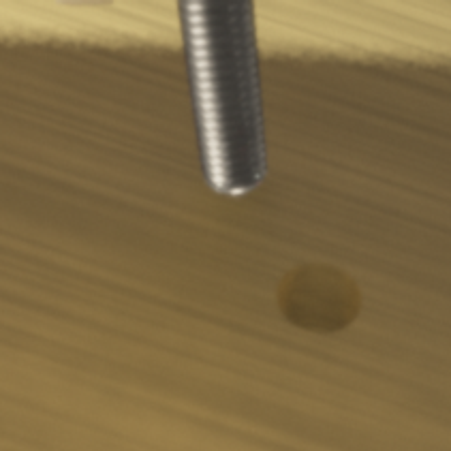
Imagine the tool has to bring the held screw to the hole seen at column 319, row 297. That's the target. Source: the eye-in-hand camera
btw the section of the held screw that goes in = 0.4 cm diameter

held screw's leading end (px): (234, 172)
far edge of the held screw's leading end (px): (237, 148)
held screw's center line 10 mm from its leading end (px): (217, 18)
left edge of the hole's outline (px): (276, 293)
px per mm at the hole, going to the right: 17.3
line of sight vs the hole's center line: 38 degrees
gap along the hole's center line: 0.4 mm
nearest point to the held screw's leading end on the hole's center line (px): (319, 293)
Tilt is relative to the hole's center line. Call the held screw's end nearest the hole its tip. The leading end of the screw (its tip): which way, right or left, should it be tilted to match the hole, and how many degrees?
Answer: Left, 6°
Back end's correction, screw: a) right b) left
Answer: a
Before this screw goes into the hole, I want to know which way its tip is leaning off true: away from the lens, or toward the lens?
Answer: Toward the lens
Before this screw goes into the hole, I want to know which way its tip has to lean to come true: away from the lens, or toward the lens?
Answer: Away from the lens
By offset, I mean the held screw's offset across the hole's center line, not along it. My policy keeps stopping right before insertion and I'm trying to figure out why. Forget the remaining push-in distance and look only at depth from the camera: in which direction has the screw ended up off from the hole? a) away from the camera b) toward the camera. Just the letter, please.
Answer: a
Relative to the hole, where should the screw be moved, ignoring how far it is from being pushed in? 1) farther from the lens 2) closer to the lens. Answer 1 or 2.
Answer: 2
